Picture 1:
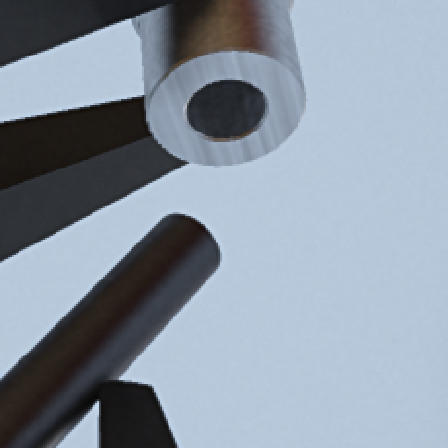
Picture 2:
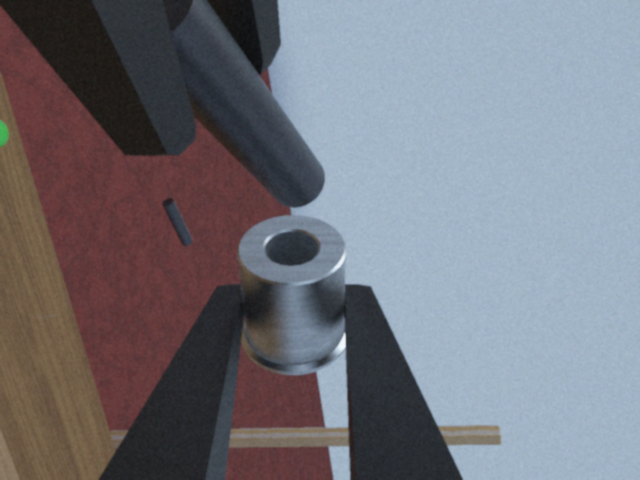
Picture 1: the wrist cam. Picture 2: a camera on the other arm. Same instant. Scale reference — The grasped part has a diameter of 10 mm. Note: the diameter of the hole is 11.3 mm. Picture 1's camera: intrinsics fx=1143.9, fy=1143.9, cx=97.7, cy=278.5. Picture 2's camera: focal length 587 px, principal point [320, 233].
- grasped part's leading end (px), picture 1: [188, 245]
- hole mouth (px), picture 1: [226, 111]
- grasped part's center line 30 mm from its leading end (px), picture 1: [55, 385]
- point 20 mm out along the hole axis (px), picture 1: [239, 216]
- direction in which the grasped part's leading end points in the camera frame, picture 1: [0.57, -0.56, 0.60]
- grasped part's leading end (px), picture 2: [297, 181]
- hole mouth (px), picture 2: [291, 246]
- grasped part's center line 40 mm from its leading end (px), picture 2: [182, 42]
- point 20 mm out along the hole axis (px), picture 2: [288, 164]
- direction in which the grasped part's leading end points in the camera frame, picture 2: [0.29, 0.31, 0.90]
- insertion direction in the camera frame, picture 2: [0.00, 0.78, 0.62]
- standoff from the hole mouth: 21.2 mm
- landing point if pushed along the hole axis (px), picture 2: [300, 271]
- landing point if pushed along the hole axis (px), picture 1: [177, 134]
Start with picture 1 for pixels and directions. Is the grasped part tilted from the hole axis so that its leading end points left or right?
right
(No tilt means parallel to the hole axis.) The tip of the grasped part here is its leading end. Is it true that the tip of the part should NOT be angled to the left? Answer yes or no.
no
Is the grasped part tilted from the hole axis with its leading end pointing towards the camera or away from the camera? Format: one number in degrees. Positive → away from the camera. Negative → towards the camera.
+14
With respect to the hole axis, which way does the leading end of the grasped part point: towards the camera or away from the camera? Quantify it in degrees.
away, 14°
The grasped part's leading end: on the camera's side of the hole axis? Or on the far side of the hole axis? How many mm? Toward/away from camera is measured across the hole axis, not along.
far side, 3.2 mm
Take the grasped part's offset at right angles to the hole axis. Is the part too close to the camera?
No.
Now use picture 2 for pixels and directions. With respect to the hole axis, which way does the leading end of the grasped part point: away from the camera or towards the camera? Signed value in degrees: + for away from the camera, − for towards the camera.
+32
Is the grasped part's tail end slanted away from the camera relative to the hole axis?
no
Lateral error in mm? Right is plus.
1.6 mm
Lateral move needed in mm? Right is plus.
-1.6 mm
